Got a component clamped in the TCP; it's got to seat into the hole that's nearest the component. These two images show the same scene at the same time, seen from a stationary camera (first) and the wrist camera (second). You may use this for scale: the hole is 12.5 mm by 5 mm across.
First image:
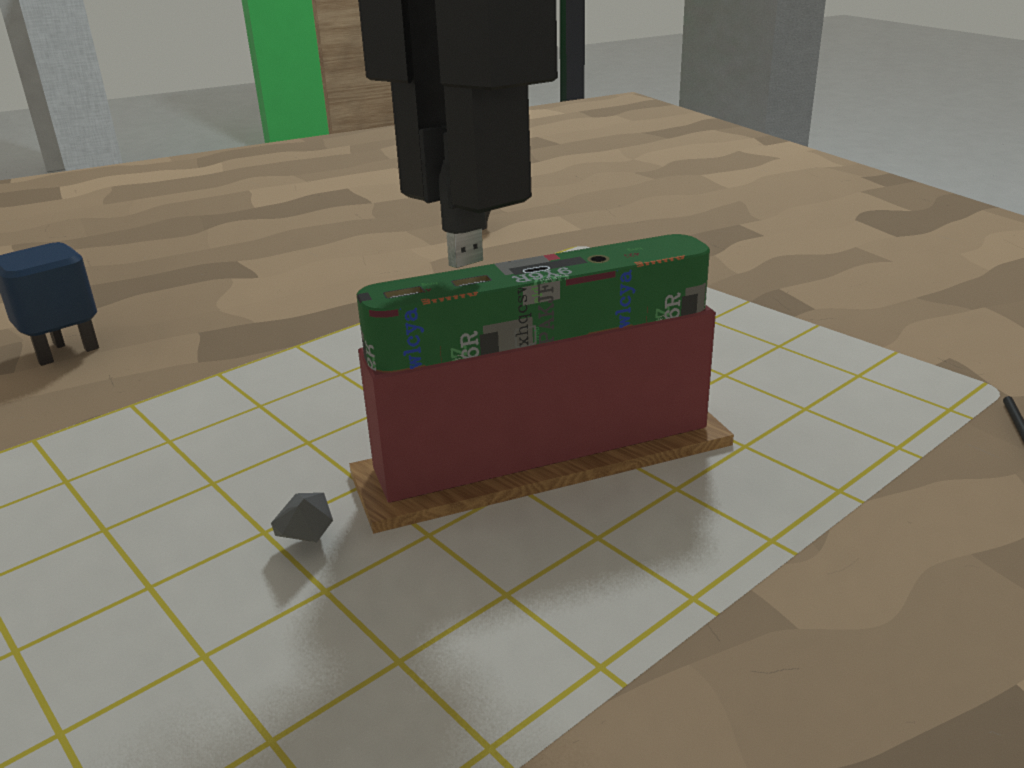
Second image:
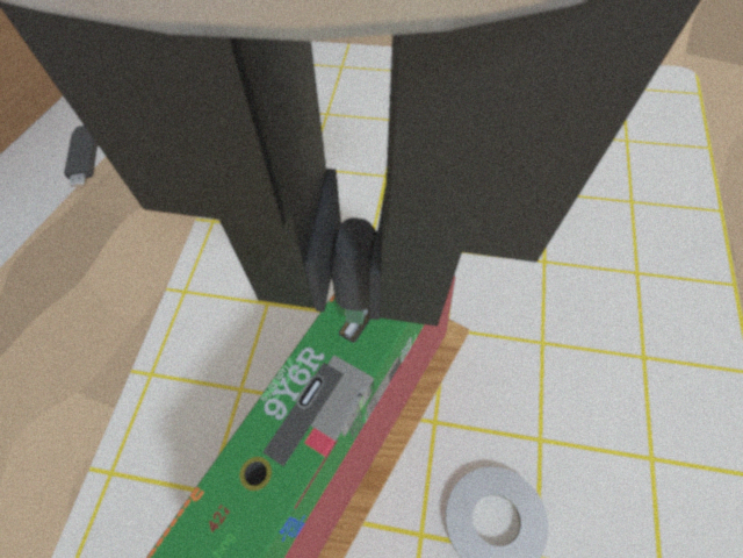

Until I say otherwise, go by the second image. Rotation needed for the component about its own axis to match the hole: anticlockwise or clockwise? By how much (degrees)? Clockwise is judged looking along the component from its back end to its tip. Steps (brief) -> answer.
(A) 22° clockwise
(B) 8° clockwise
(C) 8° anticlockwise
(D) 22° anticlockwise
Across its tip, its midline runs from x=349, y=302 to x=366, y=304
Matched to the hole, that would run from x=351, y=299 to x=365, y=307
So it's rolled about 22° anticlockwise
Answer: A
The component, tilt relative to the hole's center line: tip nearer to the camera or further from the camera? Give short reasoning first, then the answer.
Tip at x=358, y=303
30 mm back along its center line: x=355, y=249
If it were straight, that would be at x=347, y=242
The difference has a component of 8.2 px nearer to the camera
At about 3.76 px/mm, that's 8.2 / 3.76 = 2.2 mm
Its back end leans asin(2.2 / 30) = 4° that way, so its tip points further from the camera
Answer: Further
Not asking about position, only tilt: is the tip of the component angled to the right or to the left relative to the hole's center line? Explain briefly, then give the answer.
Tip at x=358, y=303
30 mm back along its center line: x=355, y=249
If it were straight, that would be at x=347, y=242
The difference has a component of 6.4 px to the right
At about 4.51 px/mm, that's 6.4 / 4.51 = 1.4 mm
Its back end leans asin(1.4 / 30) = 3° that way, so its tip points to the left
Answer: Left
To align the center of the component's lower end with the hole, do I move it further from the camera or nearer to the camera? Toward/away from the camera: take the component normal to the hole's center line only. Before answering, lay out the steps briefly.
The second image: tip at x=358, y=303, hole at x=358, y=320
The first image: tip at x=466, y=263, hole at x=471, y=280
Let g be the gap along the axis, d the offset away from the second image's camera, and s the offset to the right in the second image
s ≈ 0.7 mm
In the second image it looks 4.4 mm out along the axis: 0.43 g + 0.9 d = 4.4
In the first image it looks 6.0 mm out along the axis: 0.92 g - 0.32 d + 0.2 s = 6.0
Solving: g = 6.9 mm, d = 1.6 mm
Answer: Nearer
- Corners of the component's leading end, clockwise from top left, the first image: x=448, y=265, x=475, y=258, x=483, y=260, x=456, y=268
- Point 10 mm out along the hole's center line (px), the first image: x=469, y=253
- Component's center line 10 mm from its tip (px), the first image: x=464, y=234
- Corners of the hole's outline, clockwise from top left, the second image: x=362, y=299, x=377, y=306, x=354, y=342, x=339, y=333
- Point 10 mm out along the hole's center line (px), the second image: x=355, y=304
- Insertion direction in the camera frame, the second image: [0.06, 0.49, 0.87]
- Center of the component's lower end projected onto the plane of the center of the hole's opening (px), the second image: x=360, y=314
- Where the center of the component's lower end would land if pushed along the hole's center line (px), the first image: x=467, y=282
